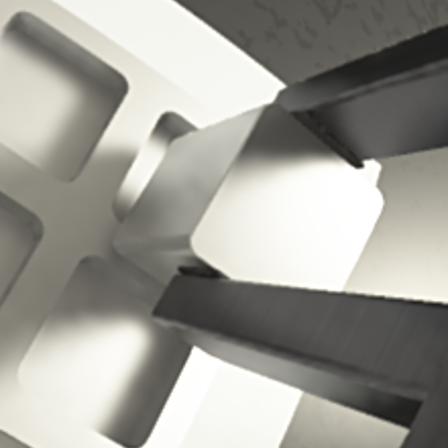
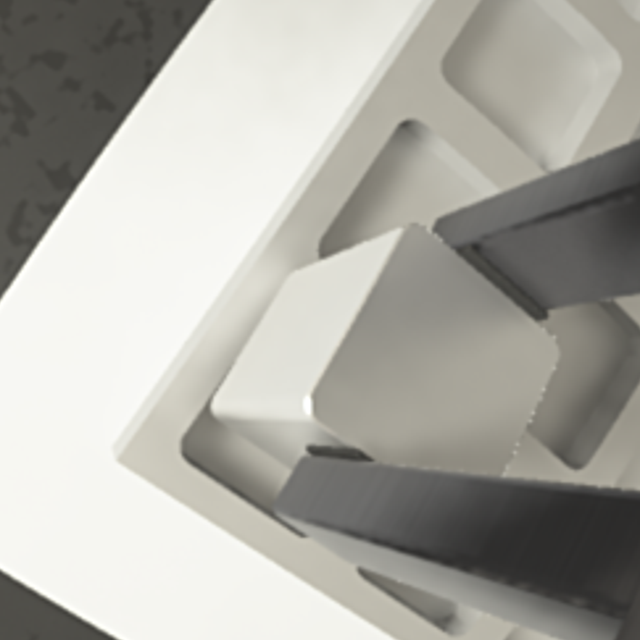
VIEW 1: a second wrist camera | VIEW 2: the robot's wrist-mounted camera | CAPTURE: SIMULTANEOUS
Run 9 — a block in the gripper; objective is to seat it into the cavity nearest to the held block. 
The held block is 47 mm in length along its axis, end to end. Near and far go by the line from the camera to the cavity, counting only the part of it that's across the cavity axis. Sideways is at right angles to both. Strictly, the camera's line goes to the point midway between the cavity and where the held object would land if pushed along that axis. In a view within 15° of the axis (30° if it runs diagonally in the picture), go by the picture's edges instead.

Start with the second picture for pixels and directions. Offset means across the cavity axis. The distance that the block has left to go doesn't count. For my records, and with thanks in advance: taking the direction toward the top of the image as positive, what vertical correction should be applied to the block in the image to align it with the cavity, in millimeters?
-9.4 mm
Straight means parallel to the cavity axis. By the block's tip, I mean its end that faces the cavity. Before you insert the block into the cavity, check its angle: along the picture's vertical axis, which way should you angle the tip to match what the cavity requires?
Up
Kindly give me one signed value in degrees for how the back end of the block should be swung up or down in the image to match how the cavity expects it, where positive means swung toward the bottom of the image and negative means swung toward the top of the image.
+12°
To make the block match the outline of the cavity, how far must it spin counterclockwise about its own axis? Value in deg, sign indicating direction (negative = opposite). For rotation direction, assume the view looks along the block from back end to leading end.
0
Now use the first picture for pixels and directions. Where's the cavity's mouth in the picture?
(194, 195)
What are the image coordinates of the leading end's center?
(196, 225)
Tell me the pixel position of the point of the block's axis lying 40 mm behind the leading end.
(276, 221)
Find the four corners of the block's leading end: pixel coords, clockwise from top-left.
(177, 132), (275, 207), (213, 318), (107, 245)
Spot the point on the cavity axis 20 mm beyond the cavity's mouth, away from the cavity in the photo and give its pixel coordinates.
(233, 174)
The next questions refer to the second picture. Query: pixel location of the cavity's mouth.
(297, 426)
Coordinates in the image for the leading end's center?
(320, 385)
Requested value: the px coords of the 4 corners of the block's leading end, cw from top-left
(295, 264), (423, 362), (342, 505), (204, 411)
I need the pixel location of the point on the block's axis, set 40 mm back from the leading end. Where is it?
(422, 377)
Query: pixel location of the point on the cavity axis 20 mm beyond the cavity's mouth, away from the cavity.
(328, 450)
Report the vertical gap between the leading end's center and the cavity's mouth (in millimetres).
4.5 mm
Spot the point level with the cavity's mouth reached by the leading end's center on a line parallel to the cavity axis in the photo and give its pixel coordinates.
(313, 382)
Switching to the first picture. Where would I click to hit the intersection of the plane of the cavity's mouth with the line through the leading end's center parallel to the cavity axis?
(188, 229)
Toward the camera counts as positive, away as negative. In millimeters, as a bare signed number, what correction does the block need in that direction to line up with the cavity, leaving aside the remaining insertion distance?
-6.5
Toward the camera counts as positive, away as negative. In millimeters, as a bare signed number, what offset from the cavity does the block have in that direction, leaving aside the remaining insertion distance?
6.5
